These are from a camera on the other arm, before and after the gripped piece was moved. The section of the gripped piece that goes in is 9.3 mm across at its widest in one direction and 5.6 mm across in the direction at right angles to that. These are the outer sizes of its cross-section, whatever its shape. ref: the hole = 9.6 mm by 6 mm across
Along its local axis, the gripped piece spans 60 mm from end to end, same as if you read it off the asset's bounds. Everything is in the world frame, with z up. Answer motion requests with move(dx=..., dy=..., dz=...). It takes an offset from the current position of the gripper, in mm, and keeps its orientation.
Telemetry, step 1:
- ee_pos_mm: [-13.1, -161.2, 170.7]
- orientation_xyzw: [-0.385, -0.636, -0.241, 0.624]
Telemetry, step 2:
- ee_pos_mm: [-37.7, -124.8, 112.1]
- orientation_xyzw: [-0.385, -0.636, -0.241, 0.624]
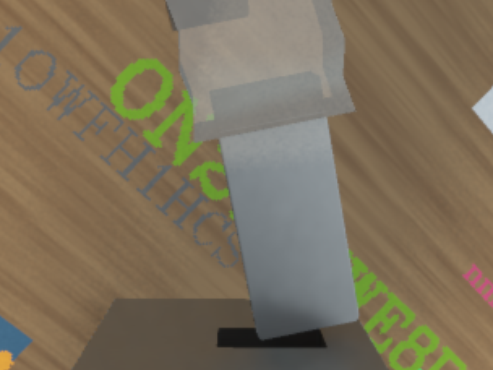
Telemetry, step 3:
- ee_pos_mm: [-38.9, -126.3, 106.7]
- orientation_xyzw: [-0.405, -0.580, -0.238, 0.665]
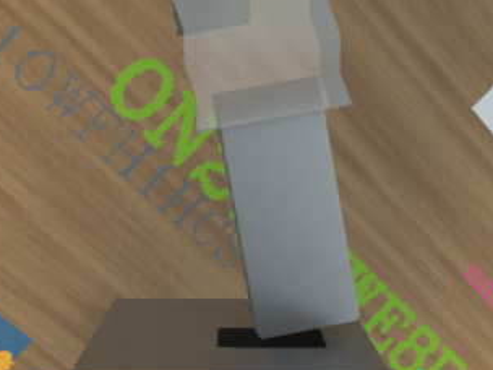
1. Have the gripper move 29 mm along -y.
move(dx=0.0, dy=-29.0, dz=0.0)
